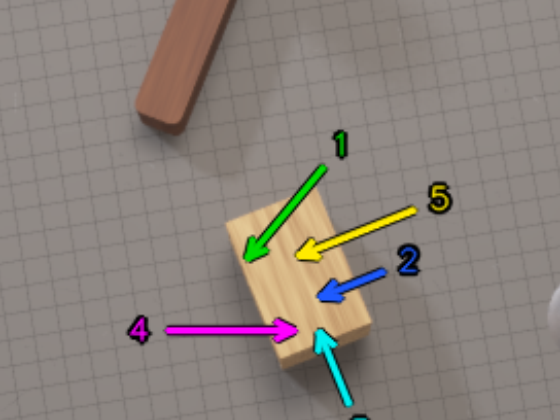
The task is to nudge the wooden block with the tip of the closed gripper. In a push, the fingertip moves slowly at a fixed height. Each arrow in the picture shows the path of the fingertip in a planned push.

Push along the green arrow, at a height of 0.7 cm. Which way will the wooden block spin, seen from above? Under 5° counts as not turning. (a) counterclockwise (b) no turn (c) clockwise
a
